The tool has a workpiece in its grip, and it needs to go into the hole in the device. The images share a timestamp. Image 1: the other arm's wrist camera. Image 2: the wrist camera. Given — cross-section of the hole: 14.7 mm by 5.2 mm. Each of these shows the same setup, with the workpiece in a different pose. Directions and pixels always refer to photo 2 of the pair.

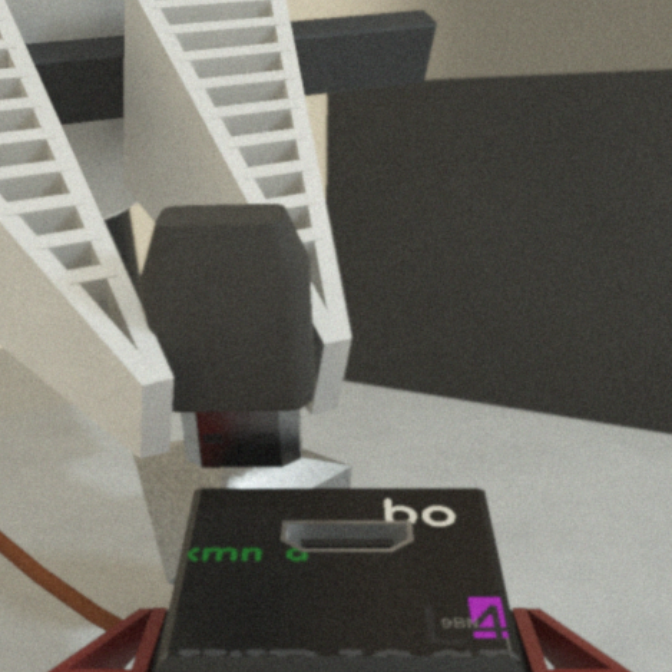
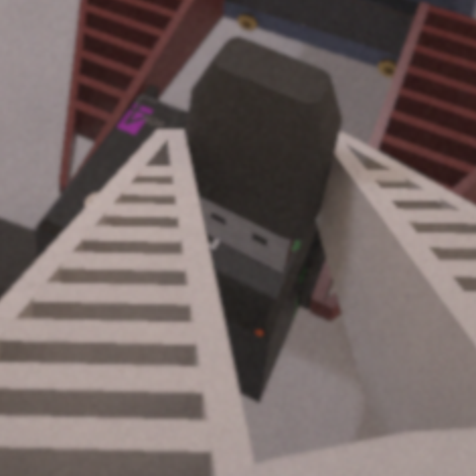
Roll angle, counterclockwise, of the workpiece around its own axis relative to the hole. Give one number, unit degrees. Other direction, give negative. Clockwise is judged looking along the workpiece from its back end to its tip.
-2
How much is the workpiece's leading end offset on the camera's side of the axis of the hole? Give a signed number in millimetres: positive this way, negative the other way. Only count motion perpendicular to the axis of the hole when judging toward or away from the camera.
9.3
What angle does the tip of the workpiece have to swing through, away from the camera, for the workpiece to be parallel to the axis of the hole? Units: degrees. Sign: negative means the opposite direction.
0
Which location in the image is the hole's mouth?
(175, 213)

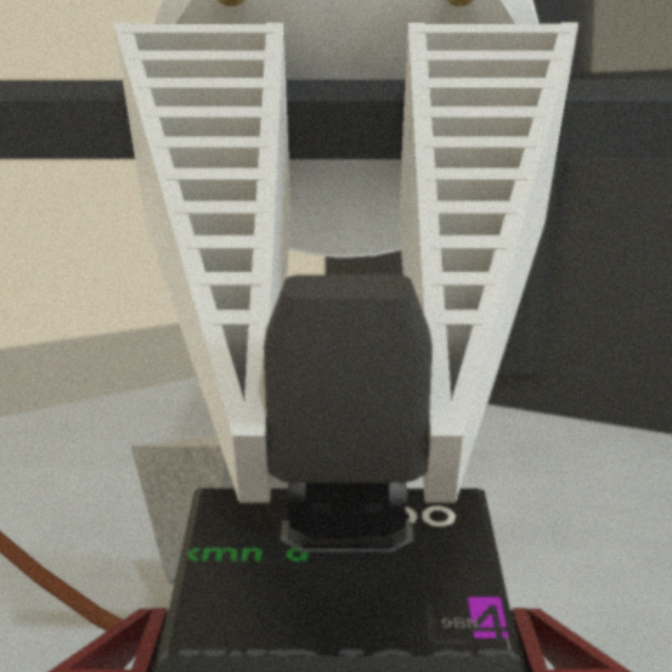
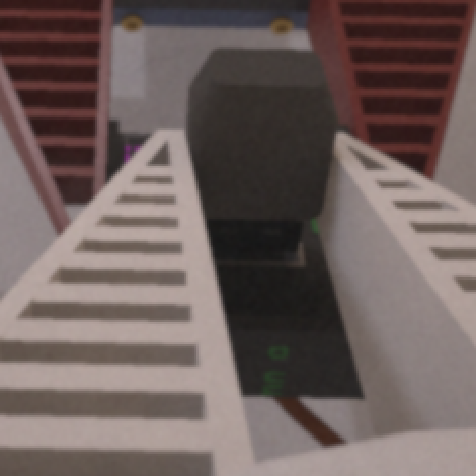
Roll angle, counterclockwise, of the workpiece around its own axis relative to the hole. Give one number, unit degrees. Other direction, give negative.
0
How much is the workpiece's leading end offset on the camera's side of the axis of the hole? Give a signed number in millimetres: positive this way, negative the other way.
0.0
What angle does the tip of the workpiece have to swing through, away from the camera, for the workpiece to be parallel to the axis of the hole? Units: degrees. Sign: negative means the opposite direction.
0
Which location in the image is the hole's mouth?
(244, 245)

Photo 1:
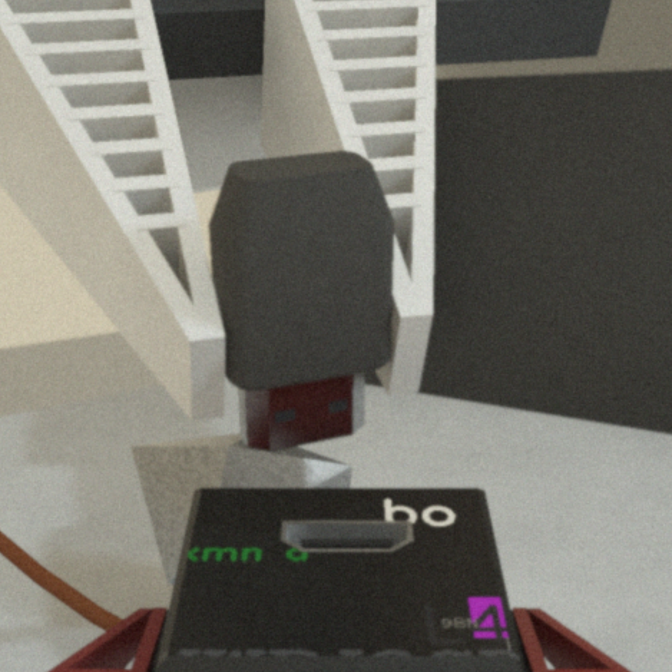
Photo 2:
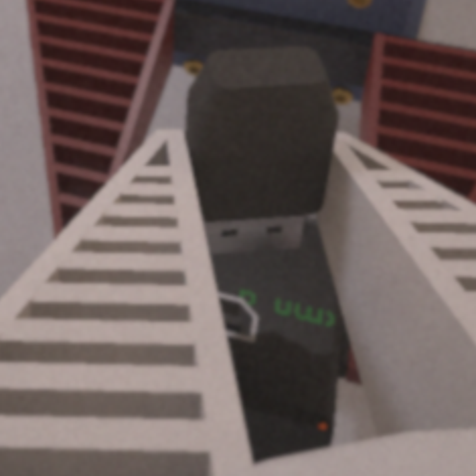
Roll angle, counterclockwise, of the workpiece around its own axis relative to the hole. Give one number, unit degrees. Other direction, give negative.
21
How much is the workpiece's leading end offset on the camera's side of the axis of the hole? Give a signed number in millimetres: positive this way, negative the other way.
-1.2
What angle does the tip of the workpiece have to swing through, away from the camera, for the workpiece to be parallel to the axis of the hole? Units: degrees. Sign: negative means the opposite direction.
0
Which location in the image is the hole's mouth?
(203, 308)

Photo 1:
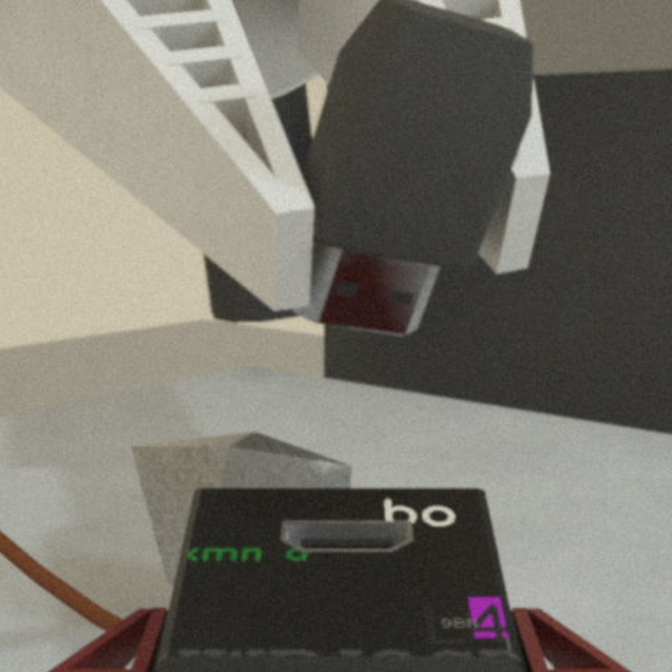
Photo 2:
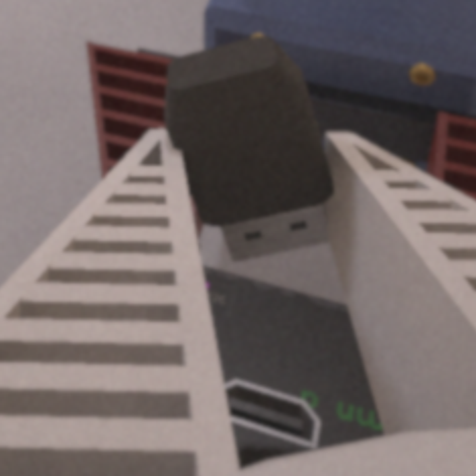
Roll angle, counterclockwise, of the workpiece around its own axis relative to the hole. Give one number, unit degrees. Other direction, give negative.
18
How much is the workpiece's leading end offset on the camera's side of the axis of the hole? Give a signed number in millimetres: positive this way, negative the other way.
-5.6
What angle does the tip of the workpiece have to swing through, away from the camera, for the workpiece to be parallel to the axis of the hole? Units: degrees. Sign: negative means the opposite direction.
1
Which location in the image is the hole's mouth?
(265, 410)
